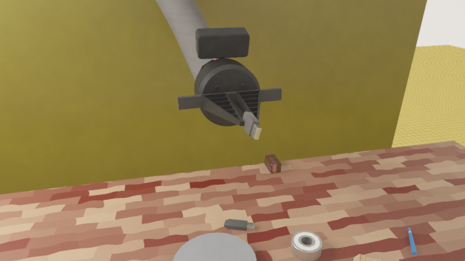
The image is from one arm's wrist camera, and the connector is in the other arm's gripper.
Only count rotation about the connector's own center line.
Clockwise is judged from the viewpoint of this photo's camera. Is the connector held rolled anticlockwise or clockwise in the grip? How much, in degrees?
clockwise, 16°
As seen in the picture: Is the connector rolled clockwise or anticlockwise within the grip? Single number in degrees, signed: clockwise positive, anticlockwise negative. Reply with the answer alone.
16
